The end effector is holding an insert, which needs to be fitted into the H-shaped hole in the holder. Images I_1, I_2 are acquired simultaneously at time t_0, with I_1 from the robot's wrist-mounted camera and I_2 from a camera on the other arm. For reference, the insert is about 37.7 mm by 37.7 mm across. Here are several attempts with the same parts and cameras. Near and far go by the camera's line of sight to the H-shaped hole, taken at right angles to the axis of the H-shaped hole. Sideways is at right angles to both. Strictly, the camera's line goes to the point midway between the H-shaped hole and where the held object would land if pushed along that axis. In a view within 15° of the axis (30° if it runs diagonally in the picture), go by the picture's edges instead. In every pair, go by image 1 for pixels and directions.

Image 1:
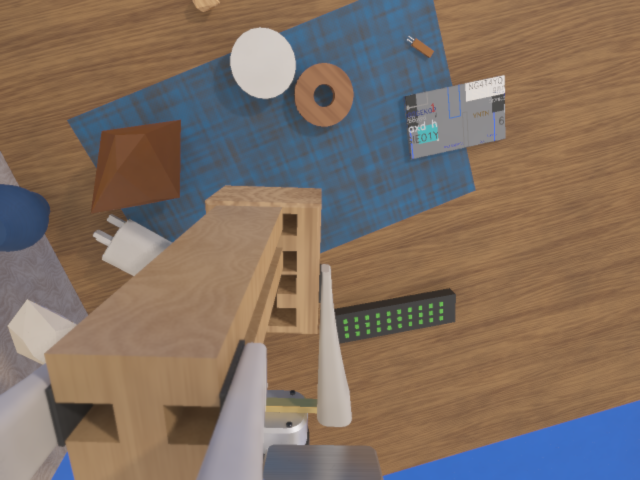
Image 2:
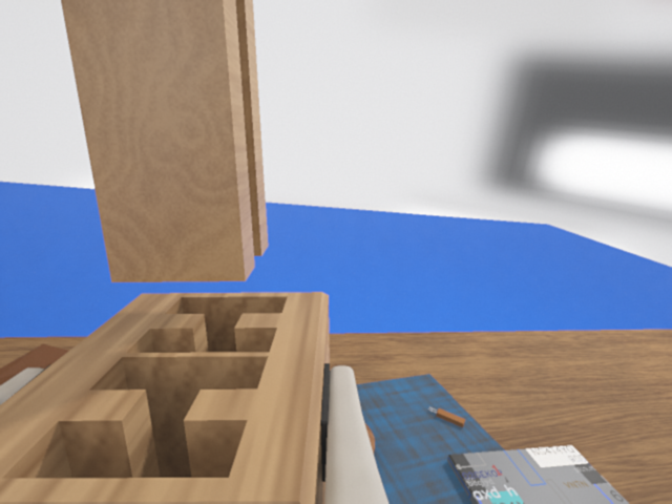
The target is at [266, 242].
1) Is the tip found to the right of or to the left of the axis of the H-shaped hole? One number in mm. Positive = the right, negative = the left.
-10
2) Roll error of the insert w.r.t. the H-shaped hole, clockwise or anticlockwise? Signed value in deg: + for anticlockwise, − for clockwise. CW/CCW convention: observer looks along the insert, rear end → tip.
0
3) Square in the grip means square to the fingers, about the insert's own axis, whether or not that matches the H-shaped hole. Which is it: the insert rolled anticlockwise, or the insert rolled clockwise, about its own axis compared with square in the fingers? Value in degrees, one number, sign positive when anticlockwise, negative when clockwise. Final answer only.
0
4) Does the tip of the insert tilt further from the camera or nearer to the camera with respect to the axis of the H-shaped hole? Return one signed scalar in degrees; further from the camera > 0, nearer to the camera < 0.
0
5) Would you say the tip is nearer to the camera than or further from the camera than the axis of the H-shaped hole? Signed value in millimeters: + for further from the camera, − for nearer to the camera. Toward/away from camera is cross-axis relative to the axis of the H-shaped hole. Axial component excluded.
-5
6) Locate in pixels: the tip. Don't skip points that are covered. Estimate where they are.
[250, 237]
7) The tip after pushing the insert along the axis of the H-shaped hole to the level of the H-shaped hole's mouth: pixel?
[255, 229]

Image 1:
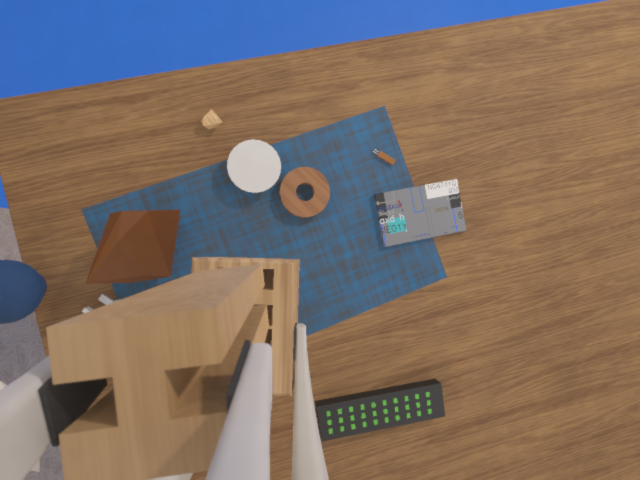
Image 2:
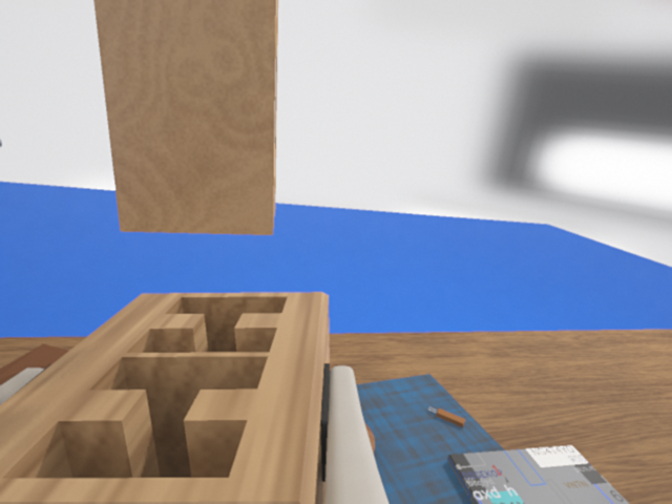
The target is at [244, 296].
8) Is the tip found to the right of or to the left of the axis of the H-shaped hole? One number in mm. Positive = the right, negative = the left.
0
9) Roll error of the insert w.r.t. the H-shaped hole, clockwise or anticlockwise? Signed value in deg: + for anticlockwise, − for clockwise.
8
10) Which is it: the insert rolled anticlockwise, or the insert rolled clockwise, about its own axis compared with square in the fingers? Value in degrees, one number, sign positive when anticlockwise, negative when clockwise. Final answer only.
8
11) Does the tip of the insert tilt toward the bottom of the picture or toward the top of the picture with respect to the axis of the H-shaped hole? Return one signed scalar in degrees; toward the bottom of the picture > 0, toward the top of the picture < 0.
-2
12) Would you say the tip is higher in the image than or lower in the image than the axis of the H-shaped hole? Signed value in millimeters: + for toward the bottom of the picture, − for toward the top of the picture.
-3
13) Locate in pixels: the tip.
[234, 298]
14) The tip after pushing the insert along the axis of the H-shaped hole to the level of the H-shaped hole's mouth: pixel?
[244, 292]

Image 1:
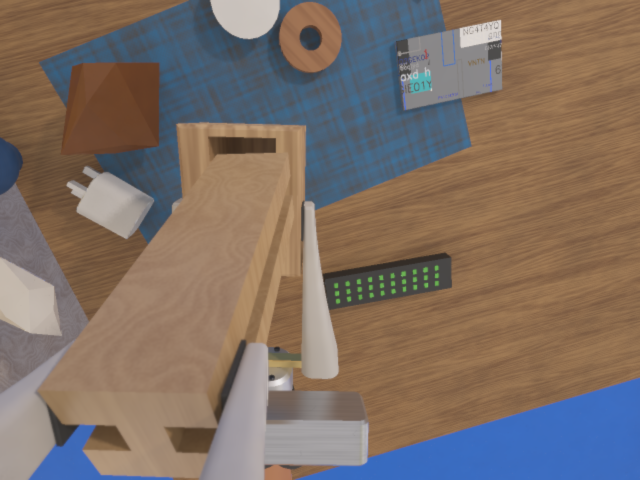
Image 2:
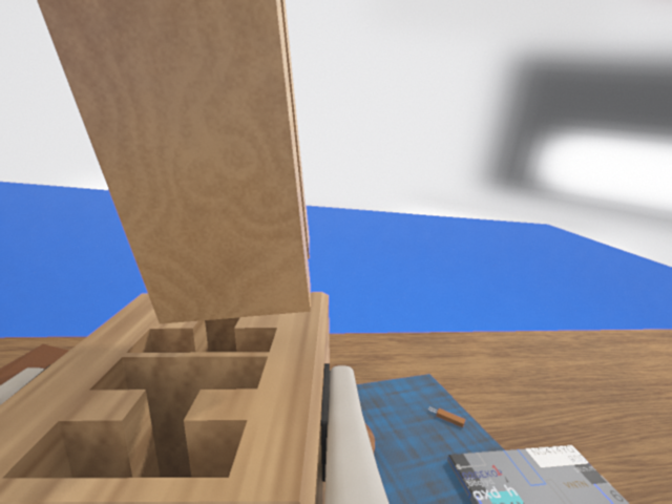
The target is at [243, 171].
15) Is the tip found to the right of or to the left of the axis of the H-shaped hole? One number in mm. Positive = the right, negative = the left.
11
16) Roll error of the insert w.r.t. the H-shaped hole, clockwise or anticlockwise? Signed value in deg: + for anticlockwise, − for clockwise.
4
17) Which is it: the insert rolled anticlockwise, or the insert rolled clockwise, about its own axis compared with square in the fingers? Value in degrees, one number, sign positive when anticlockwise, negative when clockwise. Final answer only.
4
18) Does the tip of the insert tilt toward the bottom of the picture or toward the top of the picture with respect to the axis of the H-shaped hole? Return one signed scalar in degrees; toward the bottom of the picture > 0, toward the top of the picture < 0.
-16
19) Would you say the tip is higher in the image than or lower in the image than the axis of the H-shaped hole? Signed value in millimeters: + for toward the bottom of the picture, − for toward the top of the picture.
6
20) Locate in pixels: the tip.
[257, 186]
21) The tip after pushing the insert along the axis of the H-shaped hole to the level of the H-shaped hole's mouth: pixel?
[262, 181]

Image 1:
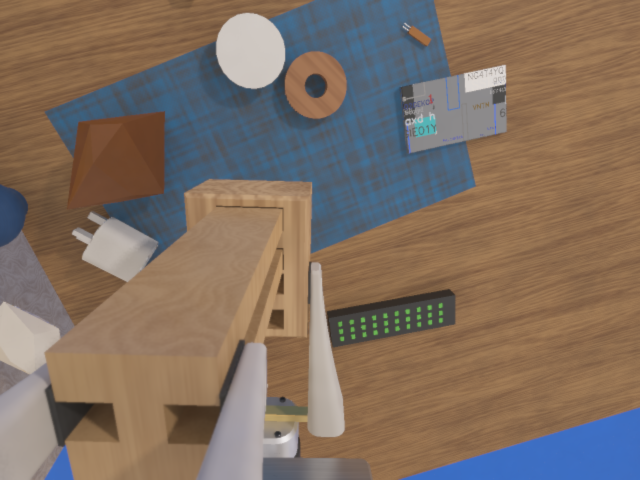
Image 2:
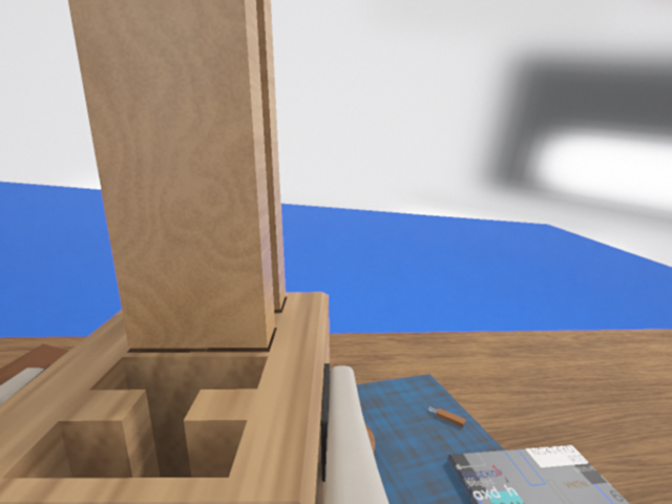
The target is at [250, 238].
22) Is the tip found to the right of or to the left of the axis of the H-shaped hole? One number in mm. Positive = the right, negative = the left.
0
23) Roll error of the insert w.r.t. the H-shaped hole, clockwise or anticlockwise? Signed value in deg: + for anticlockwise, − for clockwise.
0
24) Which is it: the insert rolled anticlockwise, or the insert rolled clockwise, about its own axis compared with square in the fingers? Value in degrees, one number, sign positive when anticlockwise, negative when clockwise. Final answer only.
0
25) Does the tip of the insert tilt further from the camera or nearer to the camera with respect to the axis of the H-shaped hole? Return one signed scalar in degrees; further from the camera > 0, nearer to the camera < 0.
0
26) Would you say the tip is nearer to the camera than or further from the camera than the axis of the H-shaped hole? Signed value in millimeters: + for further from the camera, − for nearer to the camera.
0
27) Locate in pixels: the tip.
[250, 239]
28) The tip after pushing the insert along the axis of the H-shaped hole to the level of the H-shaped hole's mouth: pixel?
[250, 238]

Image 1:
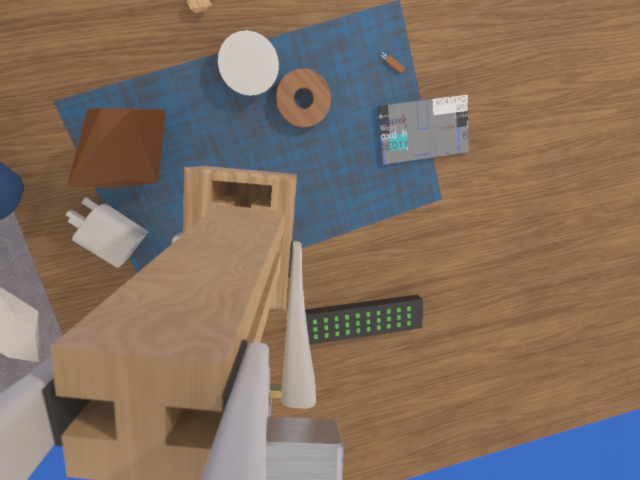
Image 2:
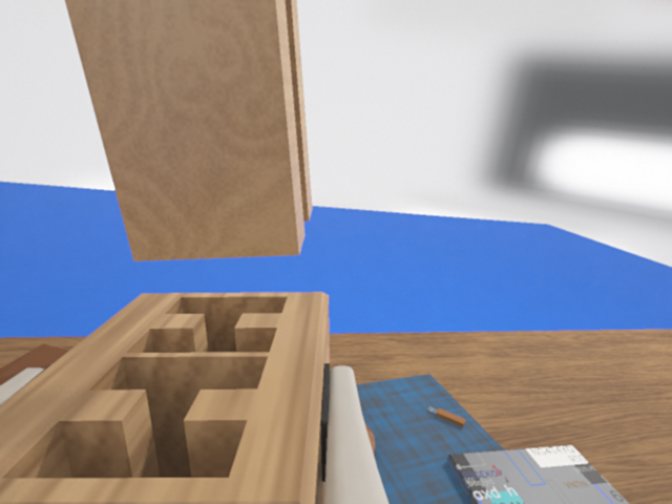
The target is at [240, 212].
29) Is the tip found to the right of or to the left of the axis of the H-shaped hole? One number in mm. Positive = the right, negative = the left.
10
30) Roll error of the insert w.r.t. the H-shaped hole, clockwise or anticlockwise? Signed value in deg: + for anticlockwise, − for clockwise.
-1
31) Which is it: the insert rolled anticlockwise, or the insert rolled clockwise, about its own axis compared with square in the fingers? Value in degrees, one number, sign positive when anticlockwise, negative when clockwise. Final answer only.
-5
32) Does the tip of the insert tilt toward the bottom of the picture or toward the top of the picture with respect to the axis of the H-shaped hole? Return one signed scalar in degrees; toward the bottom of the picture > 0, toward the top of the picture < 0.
-6
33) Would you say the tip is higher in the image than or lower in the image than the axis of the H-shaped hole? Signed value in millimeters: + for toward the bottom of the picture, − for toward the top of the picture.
12
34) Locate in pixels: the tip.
[250, 239]
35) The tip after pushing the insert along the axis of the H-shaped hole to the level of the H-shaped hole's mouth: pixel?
[256, 229]
